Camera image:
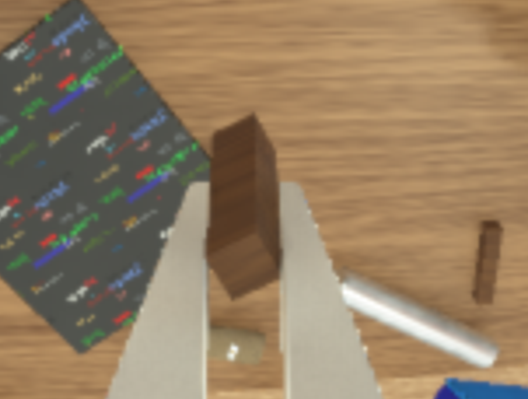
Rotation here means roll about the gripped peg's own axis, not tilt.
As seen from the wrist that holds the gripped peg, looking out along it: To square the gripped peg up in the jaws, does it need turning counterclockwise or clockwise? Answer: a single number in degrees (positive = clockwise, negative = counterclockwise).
28
